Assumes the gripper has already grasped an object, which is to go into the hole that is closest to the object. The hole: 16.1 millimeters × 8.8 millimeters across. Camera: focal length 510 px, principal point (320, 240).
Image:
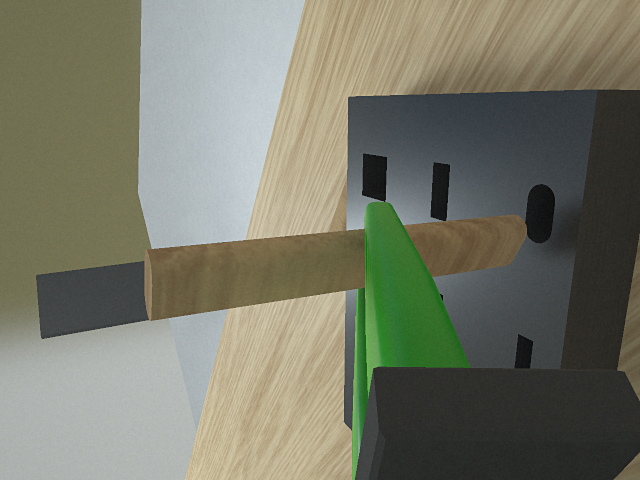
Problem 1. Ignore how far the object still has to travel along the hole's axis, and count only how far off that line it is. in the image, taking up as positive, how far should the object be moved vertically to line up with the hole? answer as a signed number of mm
+5.9 mm
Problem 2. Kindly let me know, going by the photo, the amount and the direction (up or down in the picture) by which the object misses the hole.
Down, 5.9 mm
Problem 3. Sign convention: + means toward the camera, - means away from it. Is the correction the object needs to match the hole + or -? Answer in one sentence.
The correction is +.
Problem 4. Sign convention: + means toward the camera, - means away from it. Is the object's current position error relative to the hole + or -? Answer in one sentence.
The error is -.
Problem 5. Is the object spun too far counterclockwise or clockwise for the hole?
Clockwise
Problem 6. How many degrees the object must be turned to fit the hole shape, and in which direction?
25° counterclockwise
